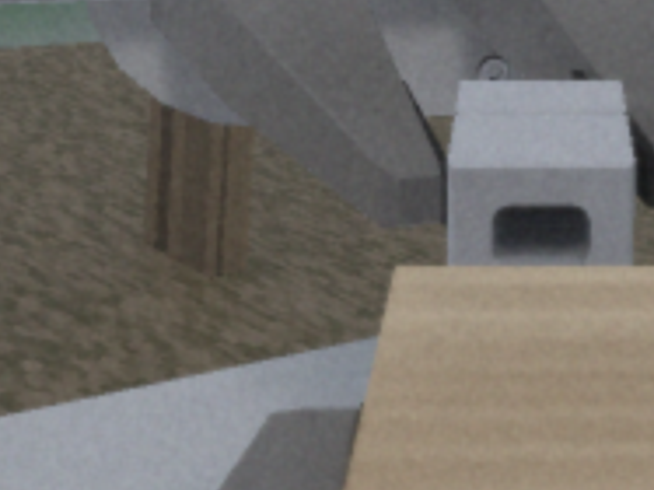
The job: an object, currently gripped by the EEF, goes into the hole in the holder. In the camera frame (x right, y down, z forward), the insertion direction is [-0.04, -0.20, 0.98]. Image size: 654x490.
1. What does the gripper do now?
It's lined up and straight, so guide it straight in.

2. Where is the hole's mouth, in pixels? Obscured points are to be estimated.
(541, 235)

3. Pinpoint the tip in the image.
(537, 283)

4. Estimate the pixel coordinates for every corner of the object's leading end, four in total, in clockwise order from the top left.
(488, 255), (586, 255), (586, 311), (489, 311)

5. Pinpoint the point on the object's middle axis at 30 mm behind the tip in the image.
(534, 473)

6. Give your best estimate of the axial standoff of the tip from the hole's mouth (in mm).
10.7 mm

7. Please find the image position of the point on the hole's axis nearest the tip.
(541, 285)

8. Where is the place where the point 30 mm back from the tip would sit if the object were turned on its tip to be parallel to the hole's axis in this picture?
(537, 473)

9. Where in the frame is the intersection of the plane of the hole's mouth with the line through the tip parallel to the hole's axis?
(538, 234)
